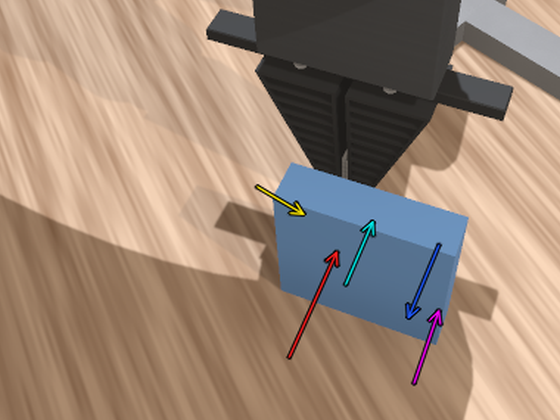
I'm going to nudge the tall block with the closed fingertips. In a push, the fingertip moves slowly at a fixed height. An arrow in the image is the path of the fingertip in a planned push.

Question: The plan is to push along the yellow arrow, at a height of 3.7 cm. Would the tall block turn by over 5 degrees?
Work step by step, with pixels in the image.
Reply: The push goes from (257, 186) to (303, 214).
In the image, it goes mostly right.
The center of mass is at (366, 257). Projected to the push's height, it's at (366, 251).
The push's line passes through the center of mass.
Pushing right, through the center of mass, slides it with almost no turn.
Answer: No.
